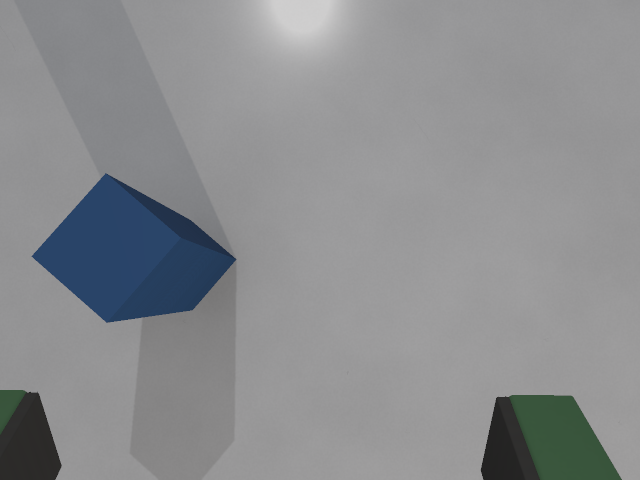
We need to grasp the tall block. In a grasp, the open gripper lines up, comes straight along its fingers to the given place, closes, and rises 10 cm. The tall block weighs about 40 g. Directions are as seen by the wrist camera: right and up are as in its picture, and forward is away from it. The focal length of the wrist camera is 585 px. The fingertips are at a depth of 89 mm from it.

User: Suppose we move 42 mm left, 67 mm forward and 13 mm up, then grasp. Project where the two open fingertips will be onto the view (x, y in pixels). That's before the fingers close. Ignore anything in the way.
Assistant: (10, 299) and (257, 302)

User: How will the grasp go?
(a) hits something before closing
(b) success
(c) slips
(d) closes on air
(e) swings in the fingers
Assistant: c

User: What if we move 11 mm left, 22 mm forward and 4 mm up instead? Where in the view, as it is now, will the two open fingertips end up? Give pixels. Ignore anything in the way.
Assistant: (46, 367) and (394, 370)
